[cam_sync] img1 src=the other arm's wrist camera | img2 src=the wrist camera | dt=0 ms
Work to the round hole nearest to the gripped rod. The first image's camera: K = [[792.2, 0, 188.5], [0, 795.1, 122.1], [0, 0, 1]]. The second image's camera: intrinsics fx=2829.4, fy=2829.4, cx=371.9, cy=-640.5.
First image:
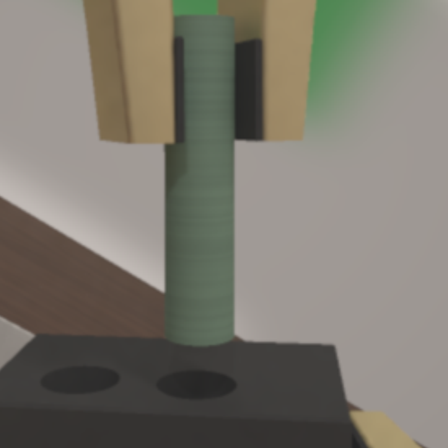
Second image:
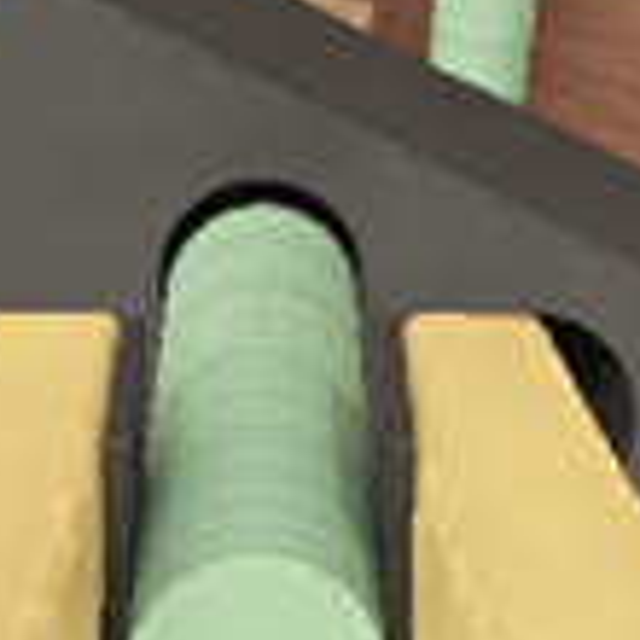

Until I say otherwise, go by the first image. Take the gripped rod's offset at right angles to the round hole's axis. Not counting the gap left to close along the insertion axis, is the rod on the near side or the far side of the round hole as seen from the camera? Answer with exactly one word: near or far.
near
